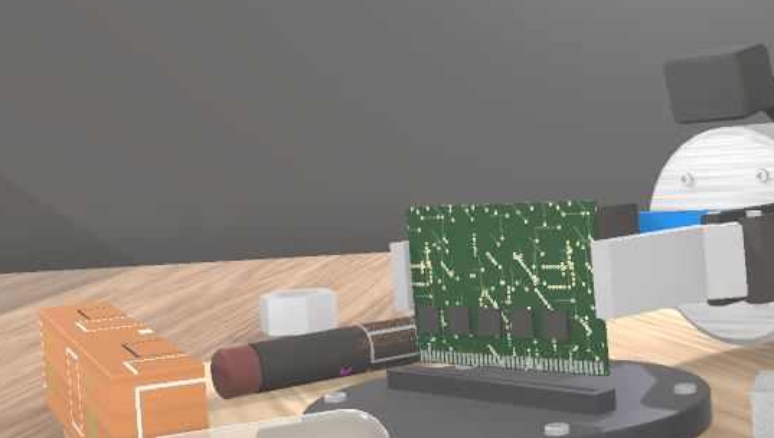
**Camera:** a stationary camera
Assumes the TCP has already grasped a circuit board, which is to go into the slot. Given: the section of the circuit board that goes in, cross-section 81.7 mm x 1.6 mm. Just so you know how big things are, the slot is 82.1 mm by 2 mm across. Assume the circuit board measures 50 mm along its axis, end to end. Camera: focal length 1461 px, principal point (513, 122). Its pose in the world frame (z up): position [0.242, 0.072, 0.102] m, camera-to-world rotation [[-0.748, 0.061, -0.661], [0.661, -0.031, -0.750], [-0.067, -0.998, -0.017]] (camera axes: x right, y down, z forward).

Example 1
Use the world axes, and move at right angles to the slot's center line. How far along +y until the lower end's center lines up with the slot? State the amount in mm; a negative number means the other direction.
-6
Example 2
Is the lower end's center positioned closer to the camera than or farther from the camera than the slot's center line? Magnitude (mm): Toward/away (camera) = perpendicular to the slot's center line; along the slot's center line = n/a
Can't tell exactly from this view: somewhere between 8 mm closer and 3 mm farther. I'd look again from closer, or from another side.
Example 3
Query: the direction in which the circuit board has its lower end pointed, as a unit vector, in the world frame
[0.01, 0.03, -1.00]
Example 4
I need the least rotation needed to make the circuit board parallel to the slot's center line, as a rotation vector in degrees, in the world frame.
[-2, 0, 0]
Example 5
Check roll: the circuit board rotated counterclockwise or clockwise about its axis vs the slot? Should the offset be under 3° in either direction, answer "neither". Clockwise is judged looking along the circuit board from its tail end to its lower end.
neither
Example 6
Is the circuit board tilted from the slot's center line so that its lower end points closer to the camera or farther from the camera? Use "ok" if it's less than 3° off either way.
ok
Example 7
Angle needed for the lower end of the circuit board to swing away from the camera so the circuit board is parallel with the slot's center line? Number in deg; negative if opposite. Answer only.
1.6
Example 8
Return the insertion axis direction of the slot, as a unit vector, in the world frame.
[0.00, 0.00, -1.00]
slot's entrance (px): (493, 378)
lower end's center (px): (508, 368)
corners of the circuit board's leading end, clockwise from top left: (422, 362), (425, 361), (605, 375), (601, 376)
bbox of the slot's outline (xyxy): [405, 368, 593, 390]
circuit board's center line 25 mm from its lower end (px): (501, 286)
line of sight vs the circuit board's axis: 81.1°
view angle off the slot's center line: 79.1°
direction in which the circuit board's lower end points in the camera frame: [0.08, 1.00, -0.01]
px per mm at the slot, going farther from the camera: 0.6
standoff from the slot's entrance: 4 mm
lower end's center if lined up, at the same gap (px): (493, 366)
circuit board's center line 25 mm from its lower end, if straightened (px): (502, 286)
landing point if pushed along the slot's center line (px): (509, 380)
